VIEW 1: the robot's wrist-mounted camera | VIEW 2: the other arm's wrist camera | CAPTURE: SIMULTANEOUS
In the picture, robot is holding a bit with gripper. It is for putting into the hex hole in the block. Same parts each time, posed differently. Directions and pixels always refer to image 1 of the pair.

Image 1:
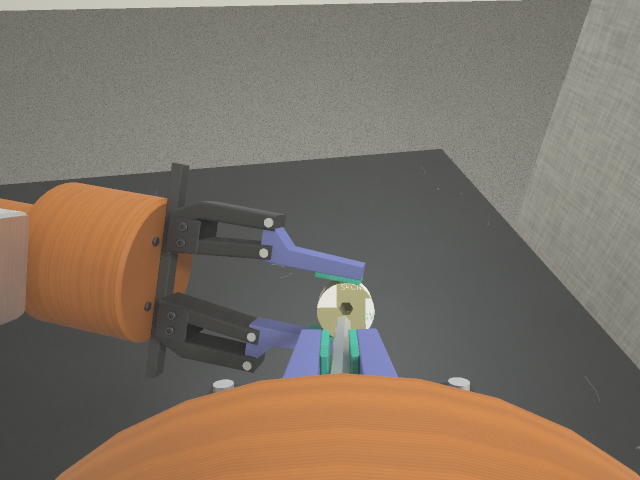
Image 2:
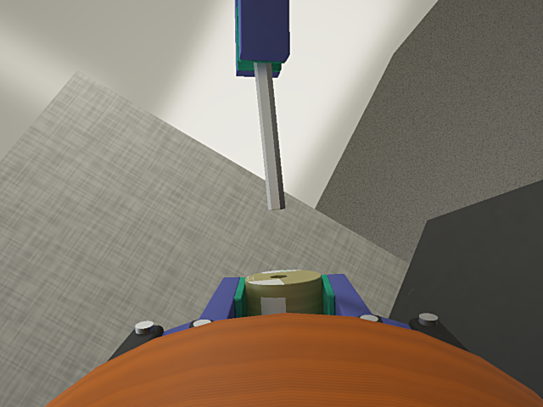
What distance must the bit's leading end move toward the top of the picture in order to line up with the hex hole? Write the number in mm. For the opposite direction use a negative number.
0.5
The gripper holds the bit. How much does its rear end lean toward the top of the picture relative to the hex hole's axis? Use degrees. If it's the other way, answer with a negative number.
3
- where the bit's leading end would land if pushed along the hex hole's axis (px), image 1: (342, 309)
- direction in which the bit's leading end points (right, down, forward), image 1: [0.06, -0.03, 1.00]

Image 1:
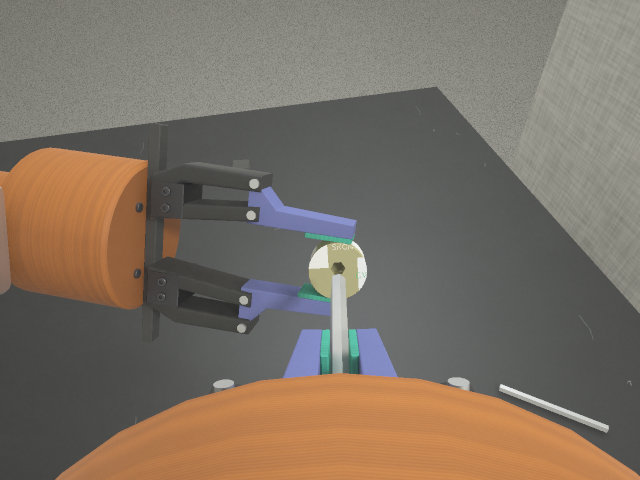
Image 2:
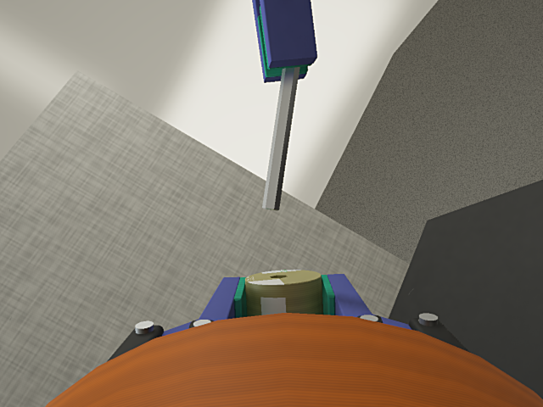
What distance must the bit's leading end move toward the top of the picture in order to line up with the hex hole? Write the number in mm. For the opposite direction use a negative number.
-1.6
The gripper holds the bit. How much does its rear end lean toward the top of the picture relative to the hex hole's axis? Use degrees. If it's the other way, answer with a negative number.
-12
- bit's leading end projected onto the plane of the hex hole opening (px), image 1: (337, 265)
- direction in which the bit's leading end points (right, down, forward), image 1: [0.03, -0.40, 0.92]
